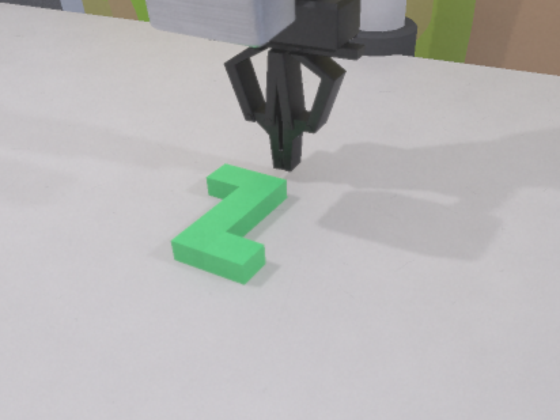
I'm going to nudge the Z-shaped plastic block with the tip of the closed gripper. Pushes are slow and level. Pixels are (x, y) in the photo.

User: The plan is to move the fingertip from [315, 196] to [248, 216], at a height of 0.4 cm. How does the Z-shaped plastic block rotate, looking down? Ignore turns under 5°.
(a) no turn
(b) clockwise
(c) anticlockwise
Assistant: c
